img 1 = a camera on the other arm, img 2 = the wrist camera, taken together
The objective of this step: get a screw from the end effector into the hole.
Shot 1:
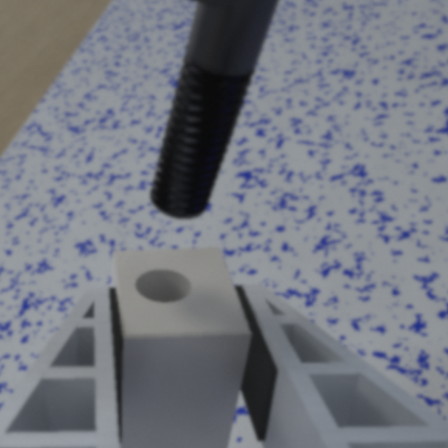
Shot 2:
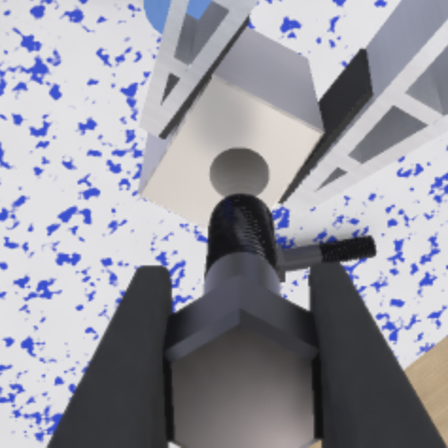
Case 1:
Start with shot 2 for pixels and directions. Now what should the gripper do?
Tilt the screw's tail end 13° away from the viewer, pivoting on its tip. Move the screw 2.5 mm away from the viewer. Then push it straight in.
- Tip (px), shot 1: (178, 201)
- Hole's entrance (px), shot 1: (163, 285)
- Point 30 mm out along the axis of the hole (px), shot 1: (173, 158)
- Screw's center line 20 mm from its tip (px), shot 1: (205, 109)
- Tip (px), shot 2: (241, 223)
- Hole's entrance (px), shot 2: (239, 174)
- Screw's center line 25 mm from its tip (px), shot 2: (241, 277)
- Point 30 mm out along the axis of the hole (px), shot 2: (242, 260)
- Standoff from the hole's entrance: 22.1 mm
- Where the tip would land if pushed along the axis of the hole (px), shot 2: (239, 163)
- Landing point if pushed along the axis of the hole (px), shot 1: (169, 291)
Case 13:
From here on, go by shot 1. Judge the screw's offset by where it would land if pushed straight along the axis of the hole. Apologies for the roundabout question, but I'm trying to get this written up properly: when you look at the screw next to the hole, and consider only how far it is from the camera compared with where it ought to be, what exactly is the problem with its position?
It's too close to the camera
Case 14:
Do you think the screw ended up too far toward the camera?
Yes
